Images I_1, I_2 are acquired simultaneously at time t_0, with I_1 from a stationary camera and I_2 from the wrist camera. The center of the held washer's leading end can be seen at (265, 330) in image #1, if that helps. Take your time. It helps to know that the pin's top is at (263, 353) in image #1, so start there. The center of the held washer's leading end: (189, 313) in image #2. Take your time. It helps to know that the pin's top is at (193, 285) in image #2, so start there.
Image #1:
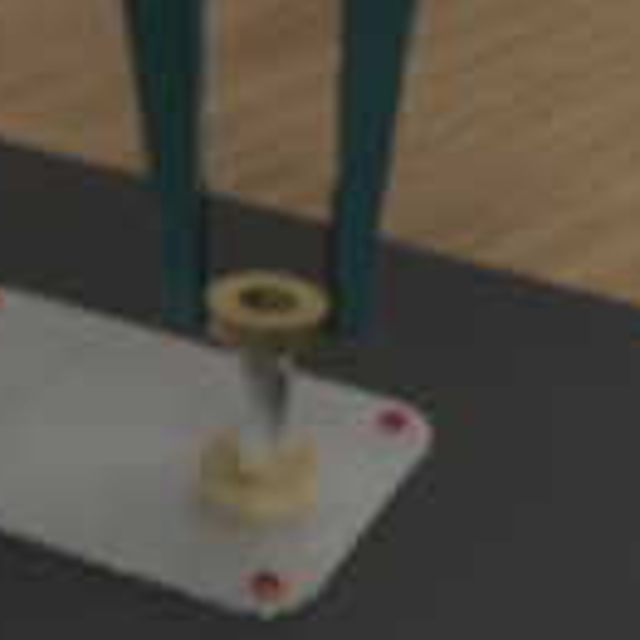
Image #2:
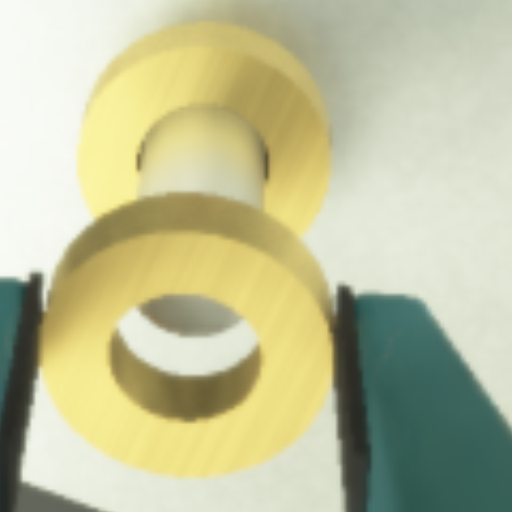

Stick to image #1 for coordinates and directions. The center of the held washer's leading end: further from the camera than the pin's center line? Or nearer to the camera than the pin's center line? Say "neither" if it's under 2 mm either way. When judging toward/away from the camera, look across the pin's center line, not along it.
neither
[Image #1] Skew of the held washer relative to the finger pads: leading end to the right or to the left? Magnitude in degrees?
Hard to tell from this view: probably between 19 degrees left and 14 degrees right. A closer look or another angle would help.
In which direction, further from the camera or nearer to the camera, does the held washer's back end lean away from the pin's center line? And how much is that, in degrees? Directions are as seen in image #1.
5 degrees further
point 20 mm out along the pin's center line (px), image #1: (269, 213)
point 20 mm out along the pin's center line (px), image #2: (178, 484)
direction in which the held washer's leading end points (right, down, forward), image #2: [0.14, -0.52, 0.85]
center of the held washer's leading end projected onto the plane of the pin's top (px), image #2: (192, 283)
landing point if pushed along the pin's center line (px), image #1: (264, 354)
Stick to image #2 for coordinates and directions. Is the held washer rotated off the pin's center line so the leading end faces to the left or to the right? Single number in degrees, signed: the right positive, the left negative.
1
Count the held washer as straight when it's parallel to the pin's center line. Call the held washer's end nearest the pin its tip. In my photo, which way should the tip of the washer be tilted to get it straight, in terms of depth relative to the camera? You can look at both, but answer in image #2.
Away from the camera
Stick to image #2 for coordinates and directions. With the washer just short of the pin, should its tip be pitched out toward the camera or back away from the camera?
Back away from the camera
